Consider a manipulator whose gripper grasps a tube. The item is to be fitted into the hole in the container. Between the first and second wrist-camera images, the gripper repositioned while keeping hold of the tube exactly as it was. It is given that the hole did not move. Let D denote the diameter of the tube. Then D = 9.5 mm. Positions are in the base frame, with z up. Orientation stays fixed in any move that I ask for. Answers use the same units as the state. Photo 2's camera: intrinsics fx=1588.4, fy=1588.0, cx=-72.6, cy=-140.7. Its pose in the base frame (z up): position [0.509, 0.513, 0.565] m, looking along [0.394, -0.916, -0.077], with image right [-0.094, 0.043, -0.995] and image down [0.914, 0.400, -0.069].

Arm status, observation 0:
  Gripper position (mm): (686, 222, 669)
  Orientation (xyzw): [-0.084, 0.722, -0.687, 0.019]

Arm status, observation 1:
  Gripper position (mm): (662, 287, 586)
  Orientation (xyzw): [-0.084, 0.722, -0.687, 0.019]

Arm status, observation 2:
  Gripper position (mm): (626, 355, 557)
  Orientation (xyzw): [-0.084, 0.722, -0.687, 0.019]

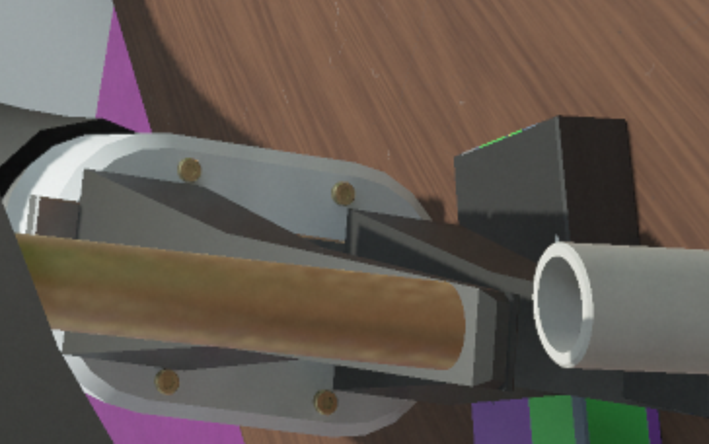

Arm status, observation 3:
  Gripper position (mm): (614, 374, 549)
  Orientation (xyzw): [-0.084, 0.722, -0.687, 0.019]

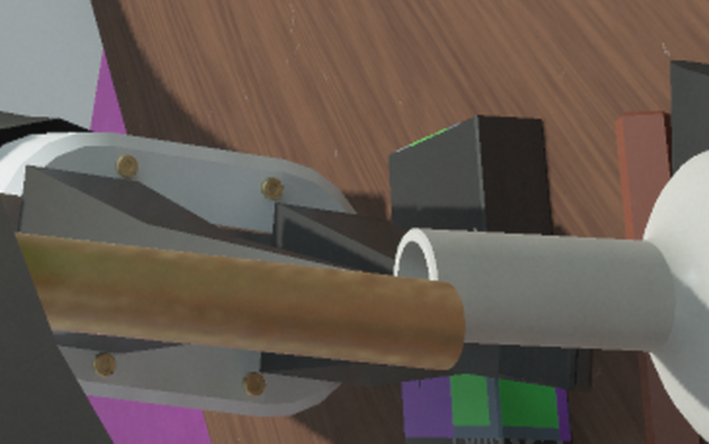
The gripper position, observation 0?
(686, 222, 669)
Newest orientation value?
[-0.084, 0.722, -0.687, 0.019]
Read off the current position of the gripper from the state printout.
(614, 374, 549)
